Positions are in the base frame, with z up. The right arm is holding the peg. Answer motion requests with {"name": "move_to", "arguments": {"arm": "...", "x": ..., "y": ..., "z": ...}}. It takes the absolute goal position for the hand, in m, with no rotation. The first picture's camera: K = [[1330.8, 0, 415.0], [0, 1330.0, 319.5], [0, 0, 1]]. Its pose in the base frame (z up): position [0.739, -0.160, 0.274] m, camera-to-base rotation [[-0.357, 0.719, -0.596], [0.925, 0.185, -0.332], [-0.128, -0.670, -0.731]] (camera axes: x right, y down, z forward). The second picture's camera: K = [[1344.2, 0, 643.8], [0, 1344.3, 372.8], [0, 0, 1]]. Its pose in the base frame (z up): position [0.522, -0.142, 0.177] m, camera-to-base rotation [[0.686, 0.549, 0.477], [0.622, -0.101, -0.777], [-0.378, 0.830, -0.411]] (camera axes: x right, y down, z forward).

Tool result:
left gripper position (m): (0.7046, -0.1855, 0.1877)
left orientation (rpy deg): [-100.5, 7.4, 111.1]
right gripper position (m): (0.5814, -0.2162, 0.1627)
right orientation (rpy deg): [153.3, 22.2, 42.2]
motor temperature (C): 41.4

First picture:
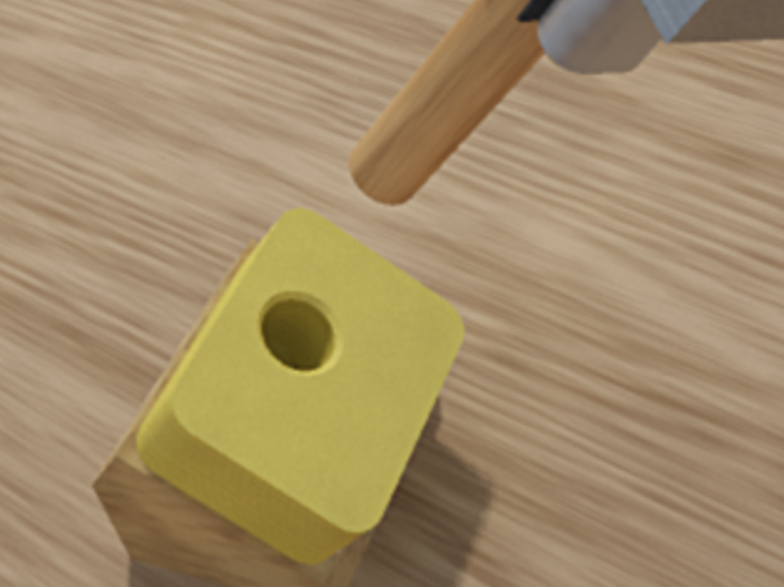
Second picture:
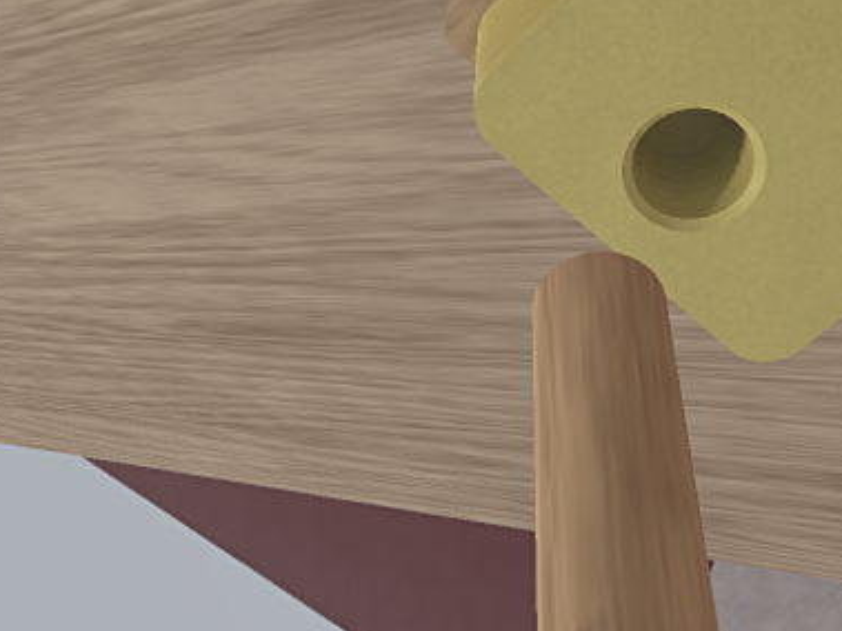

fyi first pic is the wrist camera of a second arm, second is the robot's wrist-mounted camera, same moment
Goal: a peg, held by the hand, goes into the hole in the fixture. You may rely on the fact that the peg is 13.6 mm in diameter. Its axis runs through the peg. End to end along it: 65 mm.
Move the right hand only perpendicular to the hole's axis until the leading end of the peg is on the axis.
{"name": "move_to", "arguments": {"arm": "right", "x": 0.5945, "y": -0.2111, "z": 0.1588}}
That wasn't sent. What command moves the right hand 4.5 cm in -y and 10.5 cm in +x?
{"name": "move_to", "arguments": {"arm": "right", "x": 0.6864, "y": -0.2612, "z": 0.1627}}
